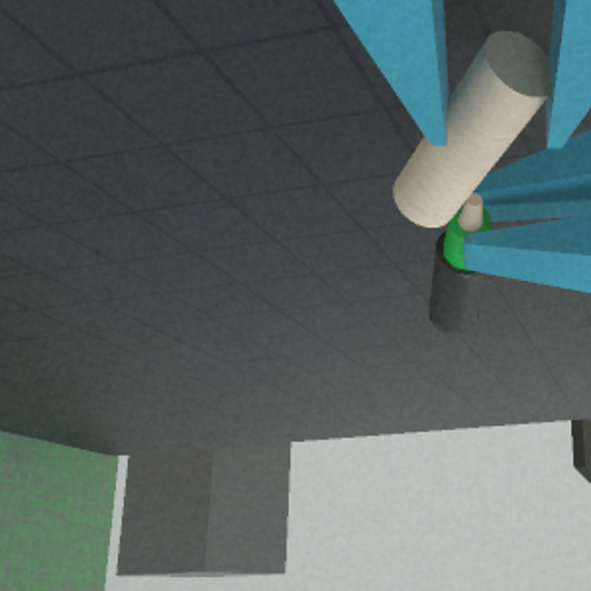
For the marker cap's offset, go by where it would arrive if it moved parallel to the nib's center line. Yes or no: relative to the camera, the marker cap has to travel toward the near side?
No

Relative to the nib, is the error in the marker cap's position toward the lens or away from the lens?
Toward the lens

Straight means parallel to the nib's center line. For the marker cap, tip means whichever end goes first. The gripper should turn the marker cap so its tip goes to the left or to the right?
So the tip goes to the right.

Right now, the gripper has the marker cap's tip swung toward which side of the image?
Left

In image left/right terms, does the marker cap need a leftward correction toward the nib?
No

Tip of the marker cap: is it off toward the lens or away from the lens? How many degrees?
Toward the lens, 8°

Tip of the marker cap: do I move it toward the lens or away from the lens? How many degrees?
Away from the lens, 8°

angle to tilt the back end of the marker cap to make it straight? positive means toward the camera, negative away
+8°
